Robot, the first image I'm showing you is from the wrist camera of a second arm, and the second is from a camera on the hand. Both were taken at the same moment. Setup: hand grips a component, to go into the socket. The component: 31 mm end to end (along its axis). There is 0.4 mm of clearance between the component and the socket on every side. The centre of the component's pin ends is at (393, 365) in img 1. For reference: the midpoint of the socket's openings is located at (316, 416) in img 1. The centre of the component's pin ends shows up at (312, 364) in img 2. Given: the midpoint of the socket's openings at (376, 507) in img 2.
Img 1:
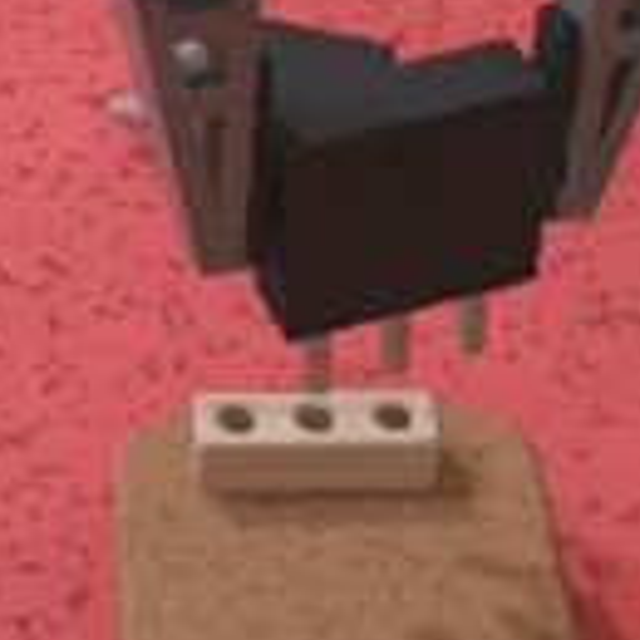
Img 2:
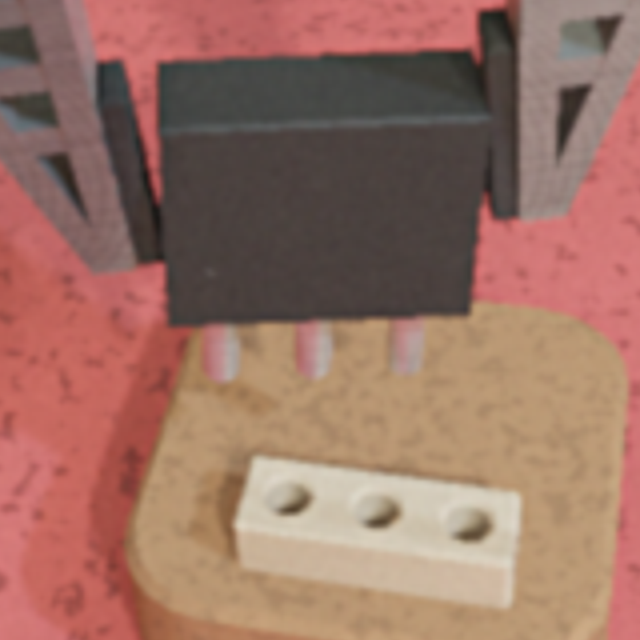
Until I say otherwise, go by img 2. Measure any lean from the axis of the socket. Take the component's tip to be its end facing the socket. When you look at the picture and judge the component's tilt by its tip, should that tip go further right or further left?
The tip should go further right.
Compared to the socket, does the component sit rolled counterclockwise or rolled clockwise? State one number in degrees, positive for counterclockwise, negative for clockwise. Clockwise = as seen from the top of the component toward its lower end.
15.8
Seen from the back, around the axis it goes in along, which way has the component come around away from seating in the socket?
Counterclockwise
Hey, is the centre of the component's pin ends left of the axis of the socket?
Yes
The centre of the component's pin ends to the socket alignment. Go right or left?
Right
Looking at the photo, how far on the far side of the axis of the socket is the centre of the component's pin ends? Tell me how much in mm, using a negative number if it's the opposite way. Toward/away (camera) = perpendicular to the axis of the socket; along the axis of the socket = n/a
6.8
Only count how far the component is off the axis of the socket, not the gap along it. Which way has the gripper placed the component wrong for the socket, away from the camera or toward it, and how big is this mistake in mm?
Away from the camera, 6.8 mm.
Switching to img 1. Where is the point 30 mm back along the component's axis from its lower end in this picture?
(399, 102)
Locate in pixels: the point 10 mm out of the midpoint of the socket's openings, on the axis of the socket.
(323, 339)
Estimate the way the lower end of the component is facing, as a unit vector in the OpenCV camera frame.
[0.05, 0.69, 0.72]
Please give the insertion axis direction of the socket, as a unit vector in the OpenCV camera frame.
[-0.02, 0.69, 0.72]
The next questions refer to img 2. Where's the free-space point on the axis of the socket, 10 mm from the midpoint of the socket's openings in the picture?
(372, 431)
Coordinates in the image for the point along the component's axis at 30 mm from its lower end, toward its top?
(318, 98)
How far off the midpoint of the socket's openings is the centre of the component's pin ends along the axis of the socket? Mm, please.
11.3 mm
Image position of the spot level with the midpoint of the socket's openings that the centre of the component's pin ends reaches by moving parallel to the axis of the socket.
(318, 450)
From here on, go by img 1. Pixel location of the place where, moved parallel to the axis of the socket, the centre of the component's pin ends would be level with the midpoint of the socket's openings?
(384, 452)
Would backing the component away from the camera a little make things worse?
No
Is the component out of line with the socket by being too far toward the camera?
Yes
